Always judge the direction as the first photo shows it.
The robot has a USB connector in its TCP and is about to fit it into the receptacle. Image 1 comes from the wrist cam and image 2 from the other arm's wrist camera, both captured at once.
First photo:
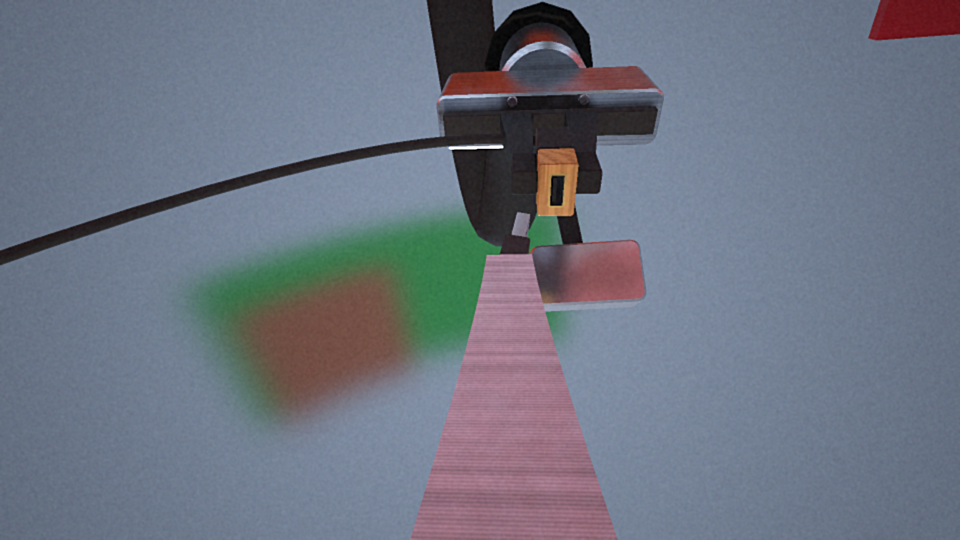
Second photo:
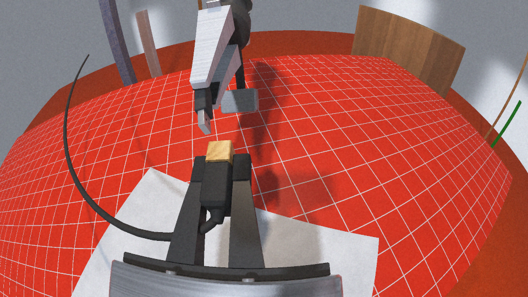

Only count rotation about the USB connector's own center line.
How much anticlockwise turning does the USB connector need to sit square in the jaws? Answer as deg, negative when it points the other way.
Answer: 4
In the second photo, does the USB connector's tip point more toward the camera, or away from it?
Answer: toward
